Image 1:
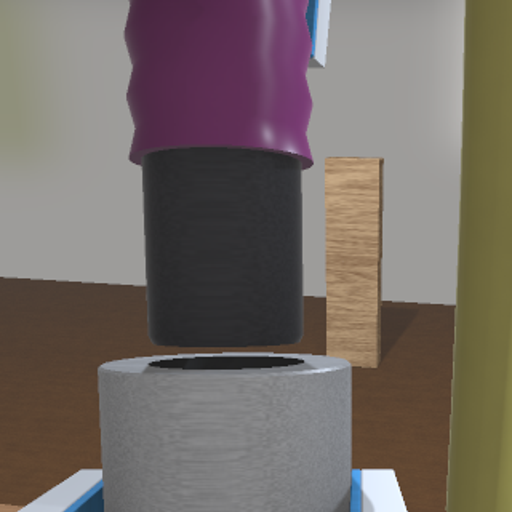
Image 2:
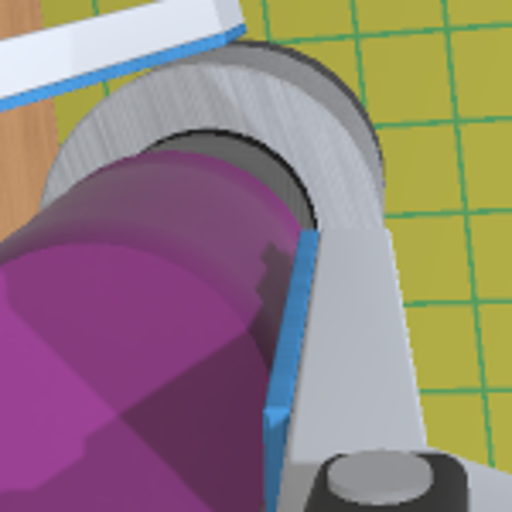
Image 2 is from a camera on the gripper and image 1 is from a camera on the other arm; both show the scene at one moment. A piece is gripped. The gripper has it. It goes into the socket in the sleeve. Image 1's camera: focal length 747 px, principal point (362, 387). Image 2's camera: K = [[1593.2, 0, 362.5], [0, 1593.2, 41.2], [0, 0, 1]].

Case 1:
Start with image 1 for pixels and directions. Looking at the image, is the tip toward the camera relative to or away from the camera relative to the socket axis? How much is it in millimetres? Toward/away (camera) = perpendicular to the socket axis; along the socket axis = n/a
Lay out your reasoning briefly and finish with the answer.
Image 1: tip at (227, 342), socket at (227, 362)
Image 2: tip at (206, 241), socket at (209, 236)
Let g be the gap along the axis, d the offset away from image 1's camera, and s the offset to the right in image 1
s ≈ 0.0 mm
In image 1 it looks 3.0 mm out along the axis: 1.0 g + 0.09 d = 3.0
In image 2 it looks 0.6 mm out along the axis: 0.22 g - 0.83 d + 0.51 s = 0.6
Solving: g = 3.0 mm, d = 0.1 mm
Final answer: Away, 0.1 mm
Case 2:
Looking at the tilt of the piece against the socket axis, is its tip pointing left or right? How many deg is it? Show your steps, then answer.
Tip at (227, 342)
30 mm back along its center line: (222, 136)
If it were straight, that would be at (222, 136)
The difference has a component of 0.0 px right
At about 6.99 px/mm, that's 0.0 / 6.99 = 0.0 mm
Its tail end leans asin(0.0 / 30) = 0° that way
Final answer: 0 degrees
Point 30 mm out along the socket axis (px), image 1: (223, 157)
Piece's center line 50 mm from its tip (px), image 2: (126, 371)
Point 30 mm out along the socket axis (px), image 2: (169, 300)
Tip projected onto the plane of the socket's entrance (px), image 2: (209, 236)
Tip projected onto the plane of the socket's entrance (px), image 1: (227, 362)
